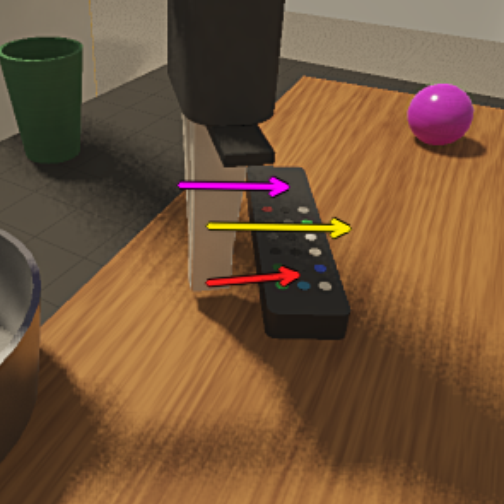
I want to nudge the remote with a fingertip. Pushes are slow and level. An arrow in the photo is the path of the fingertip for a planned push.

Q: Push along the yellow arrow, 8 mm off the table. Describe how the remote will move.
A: It slides, and turns clockwise by about 45° (seen from above).
